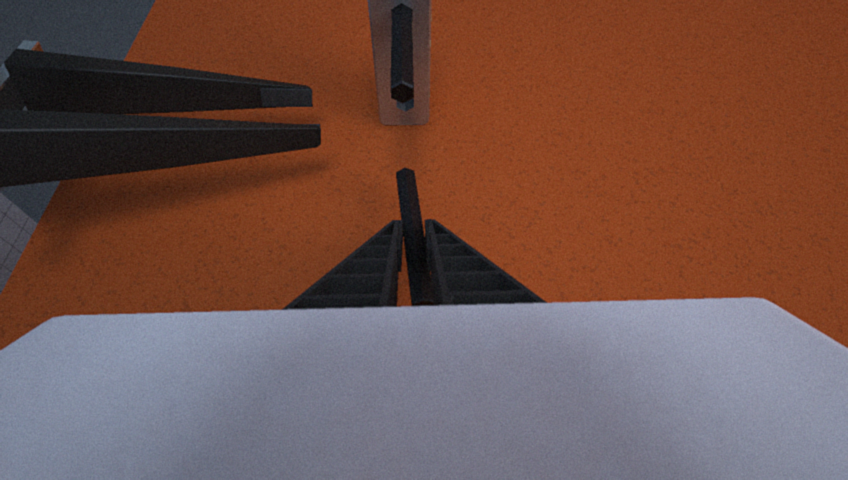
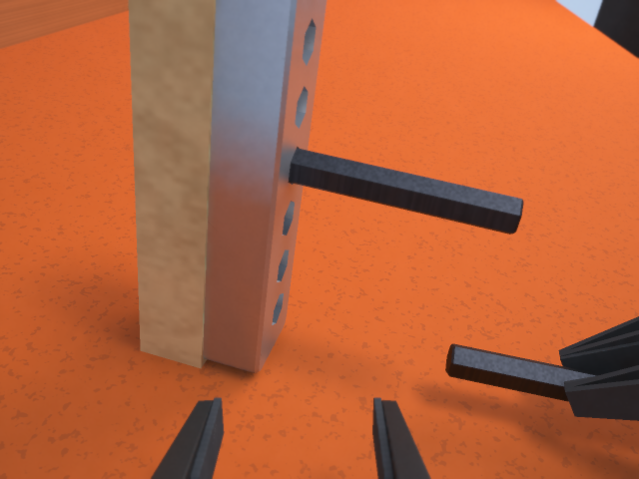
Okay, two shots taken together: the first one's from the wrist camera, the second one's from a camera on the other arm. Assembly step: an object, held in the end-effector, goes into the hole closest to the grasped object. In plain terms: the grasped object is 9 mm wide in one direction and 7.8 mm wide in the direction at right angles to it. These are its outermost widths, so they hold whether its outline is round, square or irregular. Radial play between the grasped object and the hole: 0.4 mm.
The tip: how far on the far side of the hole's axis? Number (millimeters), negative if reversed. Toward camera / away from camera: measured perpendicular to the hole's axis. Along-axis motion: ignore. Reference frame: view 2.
0.4
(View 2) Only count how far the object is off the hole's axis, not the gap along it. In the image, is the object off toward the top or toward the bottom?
Bottom
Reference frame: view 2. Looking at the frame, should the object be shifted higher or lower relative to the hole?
Higher
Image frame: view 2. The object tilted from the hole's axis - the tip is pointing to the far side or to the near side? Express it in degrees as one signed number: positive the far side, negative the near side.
-4
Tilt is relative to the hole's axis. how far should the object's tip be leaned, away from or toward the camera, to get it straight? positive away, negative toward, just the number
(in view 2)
+4°
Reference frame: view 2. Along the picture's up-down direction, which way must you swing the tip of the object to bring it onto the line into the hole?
Upward
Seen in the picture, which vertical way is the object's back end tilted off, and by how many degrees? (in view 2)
Up, 3°
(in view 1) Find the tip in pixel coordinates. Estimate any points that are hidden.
(405, 174)
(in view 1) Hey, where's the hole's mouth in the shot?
(405, 103)
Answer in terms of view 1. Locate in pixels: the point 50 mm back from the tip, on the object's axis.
(418, 274)
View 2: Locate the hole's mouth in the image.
(277, 309)
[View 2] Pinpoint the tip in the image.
(448, 359)
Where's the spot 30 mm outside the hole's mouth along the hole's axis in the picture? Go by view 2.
(385, 338)
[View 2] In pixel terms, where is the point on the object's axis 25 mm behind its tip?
(545, 379)
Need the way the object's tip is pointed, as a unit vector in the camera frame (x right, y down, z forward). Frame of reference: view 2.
[-0.98, -0.19, 0.07]
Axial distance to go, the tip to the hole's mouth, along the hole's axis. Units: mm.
47.0 mm
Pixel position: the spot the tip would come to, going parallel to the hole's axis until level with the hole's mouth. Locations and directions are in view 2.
(277, 312)
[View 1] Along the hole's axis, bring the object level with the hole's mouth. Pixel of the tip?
(404, 104)
